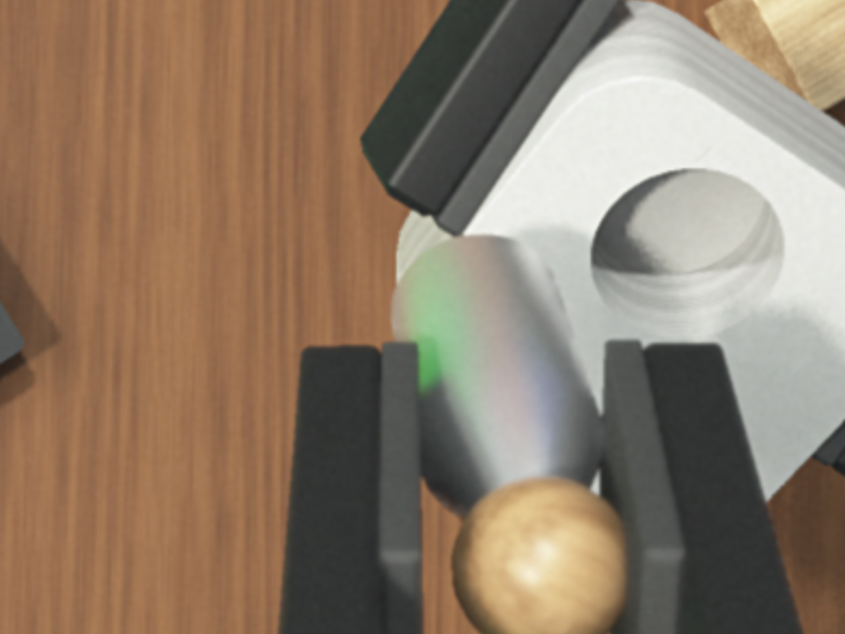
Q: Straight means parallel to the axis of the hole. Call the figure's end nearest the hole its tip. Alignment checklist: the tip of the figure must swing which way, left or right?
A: right
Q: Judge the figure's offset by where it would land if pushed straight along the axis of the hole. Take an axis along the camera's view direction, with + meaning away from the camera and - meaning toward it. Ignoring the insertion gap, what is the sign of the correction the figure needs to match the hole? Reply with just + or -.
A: +
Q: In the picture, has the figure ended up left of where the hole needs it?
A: Yes
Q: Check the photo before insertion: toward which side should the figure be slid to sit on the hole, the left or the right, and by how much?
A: The right, 17 mm
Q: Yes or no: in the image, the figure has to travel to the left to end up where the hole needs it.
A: No
